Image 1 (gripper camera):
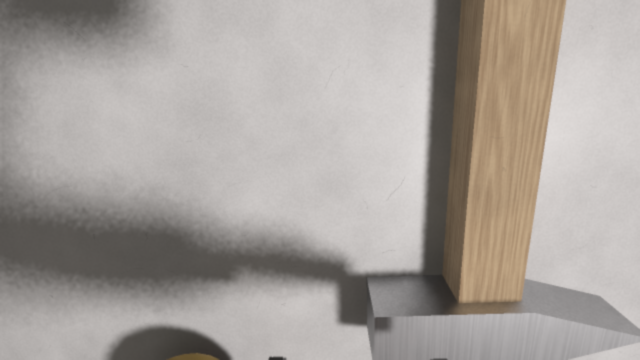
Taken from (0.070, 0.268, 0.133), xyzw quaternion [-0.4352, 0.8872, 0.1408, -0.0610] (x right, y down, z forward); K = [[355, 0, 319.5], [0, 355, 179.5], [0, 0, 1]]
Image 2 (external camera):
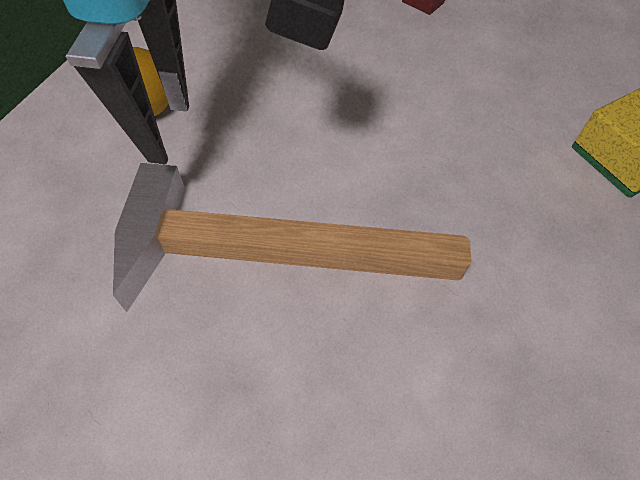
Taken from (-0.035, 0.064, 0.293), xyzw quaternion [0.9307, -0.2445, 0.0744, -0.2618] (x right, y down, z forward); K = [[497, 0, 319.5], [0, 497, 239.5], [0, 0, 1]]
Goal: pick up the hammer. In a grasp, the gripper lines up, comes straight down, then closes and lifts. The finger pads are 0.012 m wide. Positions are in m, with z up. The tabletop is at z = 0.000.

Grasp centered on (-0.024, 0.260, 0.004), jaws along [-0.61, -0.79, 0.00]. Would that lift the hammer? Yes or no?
Yes
